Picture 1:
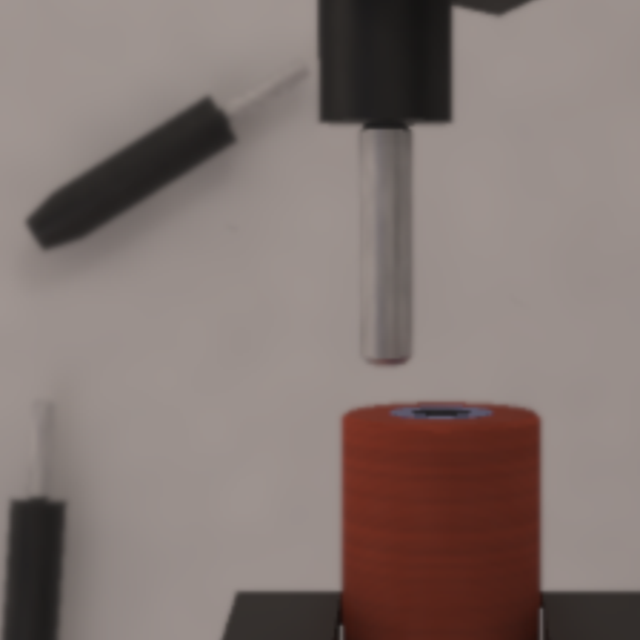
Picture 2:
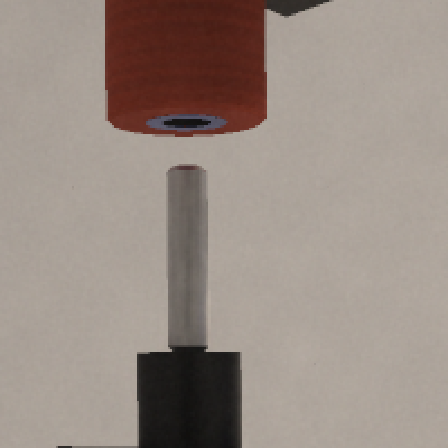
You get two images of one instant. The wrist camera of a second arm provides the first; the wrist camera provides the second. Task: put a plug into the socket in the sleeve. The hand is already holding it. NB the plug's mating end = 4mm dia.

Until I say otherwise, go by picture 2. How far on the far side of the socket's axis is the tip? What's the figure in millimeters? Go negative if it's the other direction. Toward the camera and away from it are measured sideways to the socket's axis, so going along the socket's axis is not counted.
+5
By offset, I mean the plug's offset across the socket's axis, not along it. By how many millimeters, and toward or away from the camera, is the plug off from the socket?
5 mm away from the camera.
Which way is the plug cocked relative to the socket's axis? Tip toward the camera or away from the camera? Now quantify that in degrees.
0°
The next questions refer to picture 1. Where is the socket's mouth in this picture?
(441, 412)
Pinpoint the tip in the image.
(386, 363)
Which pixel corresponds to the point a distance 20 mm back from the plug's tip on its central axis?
(385, 95)
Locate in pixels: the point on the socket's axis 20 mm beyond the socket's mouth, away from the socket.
(441, 139)
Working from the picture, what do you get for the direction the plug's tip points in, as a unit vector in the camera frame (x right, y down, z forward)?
[0.00, 0.99, 0.12]
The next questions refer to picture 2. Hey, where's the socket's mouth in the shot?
(186, 122)
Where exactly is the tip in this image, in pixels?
(186, 166)
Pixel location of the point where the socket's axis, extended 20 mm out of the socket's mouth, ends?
(189, 336)
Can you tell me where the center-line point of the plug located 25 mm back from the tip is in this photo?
(189, 425)
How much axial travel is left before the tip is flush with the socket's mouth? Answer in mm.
3 mm
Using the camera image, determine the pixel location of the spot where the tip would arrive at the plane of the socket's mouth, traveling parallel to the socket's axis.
(186, 132)
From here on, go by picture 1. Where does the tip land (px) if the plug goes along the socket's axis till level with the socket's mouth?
(386, 408)
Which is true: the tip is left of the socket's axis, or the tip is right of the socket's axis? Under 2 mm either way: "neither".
Left
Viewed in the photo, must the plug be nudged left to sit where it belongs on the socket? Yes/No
No
